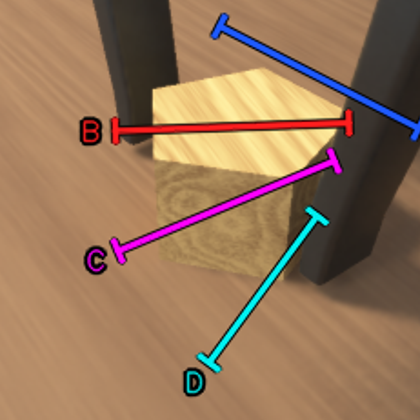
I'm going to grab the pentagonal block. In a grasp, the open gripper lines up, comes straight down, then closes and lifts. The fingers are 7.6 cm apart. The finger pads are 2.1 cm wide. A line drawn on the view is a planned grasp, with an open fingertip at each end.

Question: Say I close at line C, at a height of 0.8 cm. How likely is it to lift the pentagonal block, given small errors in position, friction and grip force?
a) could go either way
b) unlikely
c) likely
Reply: c
